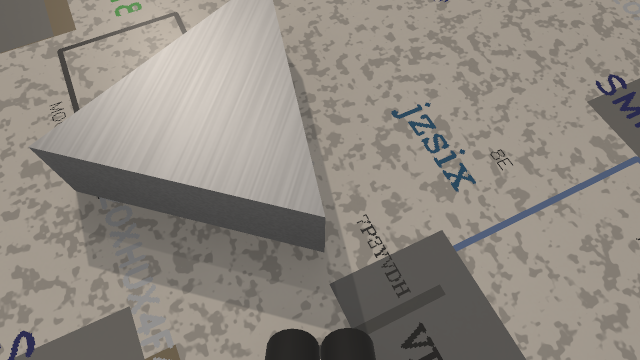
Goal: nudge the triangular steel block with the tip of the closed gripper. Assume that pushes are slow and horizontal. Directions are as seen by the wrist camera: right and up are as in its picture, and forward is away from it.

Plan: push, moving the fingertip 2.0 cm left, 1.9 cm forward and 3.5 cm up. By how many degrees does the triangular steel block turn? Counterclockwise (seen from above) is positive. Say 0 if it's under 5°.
15

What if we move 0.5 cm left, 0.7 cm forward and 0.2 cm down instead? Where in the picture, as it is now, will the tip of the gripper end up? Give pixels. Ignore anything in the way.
(298, 346)

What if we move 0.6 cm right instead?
(351, 348)
